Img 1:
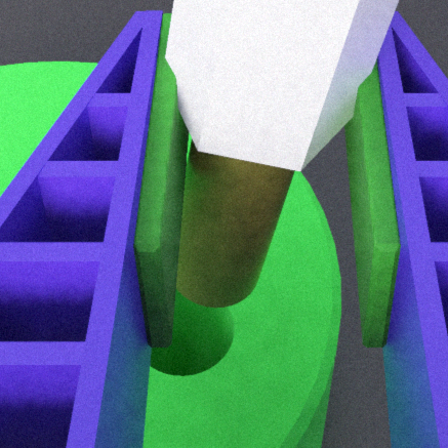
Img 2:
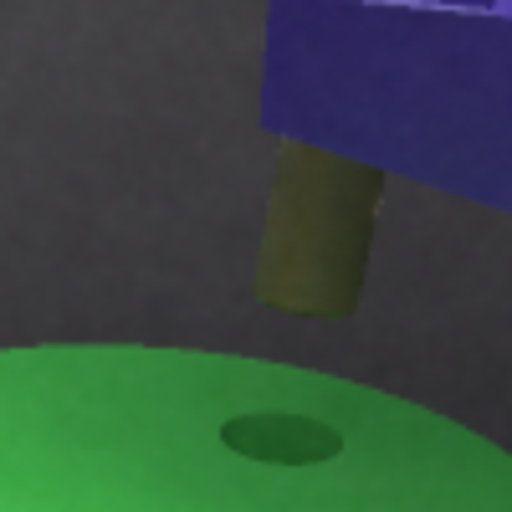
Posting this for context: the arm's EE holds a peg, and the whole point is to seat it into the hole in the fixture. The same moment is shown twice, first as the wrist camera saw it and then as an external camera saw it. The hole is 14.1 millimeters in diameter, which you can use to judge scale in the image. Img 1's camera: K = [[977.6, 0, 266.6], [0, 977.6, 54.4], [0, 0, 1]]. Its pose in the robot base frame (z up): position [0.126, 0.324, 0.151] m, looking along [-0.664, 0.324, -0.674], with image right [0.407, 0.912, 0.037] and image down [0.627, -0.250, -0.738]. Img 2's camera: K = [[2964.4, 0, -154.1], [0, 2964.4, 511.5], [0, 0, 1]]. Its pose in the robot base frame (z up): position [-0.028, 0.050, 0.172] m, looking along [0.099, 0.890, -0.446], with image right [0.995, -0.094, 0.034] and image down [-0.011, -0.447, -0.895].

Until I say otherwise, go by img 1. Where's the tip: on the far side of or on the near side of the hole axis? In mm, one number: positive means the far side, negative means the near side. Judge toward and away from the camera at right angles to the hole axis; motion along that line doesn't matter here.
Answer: 0
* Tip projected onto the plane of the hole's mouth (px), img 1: (213, 331)
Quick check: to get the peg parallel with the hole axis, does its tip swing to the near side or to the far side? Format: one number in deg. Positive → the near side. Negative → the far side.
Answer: 5
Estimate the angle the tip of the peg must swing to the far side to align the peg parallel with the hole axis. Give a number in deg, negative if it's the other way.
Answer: -5
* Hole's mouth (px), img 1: (183, 329)
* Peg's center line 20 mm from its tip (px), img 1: (237, 176)
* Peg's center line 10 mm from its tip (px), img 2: (321, 218)
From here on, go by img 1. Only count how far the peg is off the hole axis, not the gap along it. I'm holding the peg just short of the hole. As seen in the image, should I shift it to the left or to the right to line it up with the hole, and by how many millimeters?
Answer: To the left, 4 mm
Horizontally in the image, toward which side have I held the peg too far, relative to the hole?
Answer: The right.
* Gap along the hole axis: 15 mm
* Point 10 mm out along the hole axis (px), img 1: (182, 288)
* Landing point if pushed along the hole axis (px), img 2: (290, 424)
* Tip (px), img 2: (303, 303)
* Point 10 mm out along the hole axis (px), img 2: (290, 357)
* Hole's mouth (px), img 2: (281, 438)
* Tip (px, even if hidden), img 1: (213, 267)
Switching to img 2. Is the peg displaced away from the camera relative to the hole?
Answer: Yes
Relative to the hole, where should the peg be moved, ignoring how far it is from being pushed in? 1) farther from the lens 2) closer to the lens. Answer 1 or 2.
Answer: 2
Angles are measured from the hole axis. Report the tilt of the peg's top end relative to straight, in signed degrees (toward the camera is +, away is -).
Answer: -7°
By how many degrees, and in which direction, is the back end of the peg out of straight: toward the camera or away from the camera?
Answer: 7°, away from the camera
